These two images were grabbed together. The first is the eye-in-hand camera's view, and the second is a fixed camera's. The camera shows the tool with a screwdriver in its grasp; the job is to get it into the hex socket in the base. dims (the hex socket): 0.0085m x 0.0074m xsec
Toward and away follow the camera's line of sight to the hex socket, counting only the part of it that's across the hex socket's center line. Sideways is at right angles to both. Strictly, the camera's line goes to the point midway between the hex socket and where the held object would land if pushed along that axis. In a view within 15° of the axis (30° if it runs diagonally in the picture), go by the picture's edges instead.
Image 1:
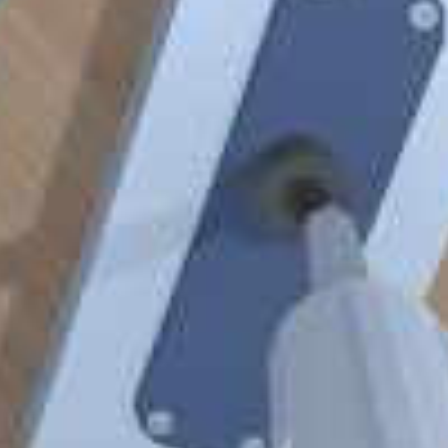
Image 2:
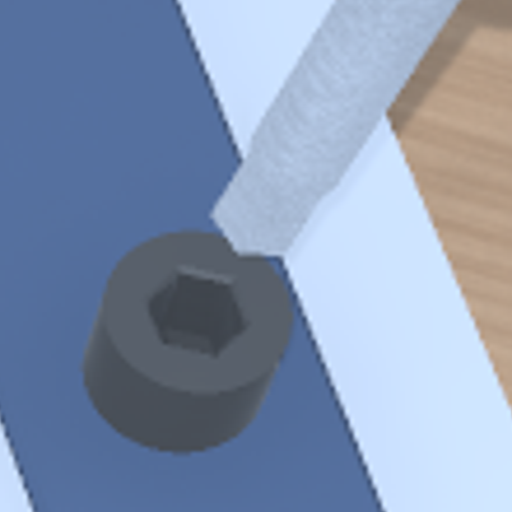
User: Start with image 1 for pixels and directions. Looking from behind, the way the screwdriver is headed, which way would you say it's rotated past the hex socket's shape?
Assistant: Counterclockwise.
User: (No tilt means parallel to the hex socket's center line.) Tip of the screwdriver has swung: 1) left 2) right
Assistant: 2
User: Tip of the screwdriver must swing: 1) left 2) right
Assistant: 1
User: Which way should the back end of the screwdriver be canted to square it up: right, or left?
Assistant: It should be canted right.
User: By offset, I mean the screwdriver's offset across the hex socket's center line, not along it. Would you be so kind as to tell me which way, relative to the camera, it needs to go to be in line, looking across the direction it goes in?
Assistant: Away from the camera
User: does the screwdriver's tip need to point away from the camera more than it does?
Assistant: no
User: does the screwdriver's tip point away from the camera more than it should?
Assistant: yes
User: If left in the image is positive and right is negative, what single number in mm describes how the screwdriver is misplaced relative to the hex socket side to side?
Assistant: -2 mm
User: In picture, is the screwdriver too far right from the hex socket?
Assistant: Yes
